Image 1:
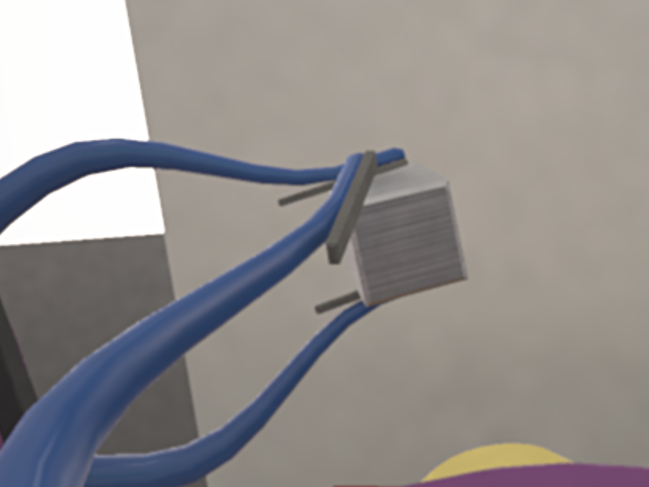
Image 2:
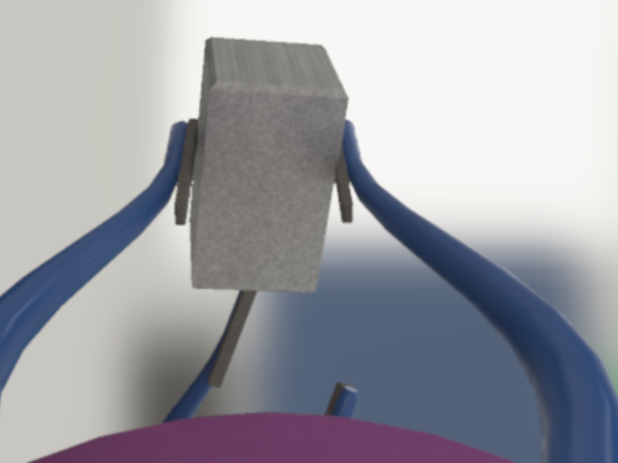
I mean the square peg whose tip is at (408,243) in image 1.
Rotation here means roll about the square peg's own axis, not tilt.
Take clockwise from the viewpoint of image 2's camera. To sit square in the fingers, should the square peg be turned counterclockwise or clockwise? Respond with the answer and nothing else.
Clockwise
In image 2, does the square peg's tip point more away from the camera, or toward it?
Away
